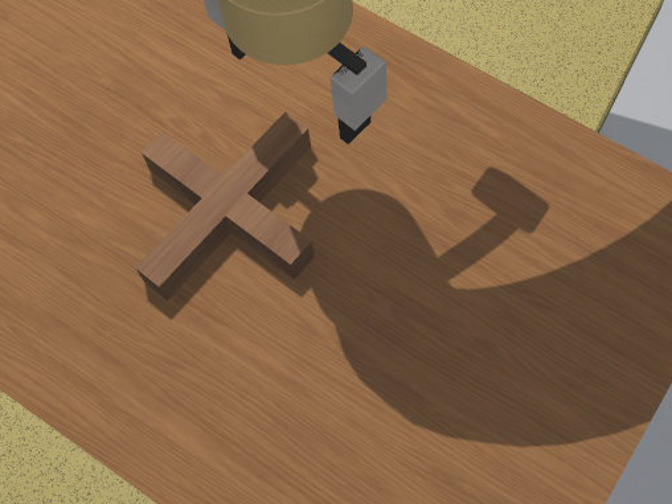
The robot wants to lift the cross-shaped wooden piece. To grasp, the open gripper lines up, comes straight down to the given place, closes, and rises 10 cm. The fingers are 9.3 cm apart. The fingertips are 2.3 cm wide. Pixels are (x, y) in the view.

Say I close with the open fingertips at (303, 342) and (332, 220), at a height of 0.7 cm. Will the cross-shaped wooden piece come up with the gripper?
No
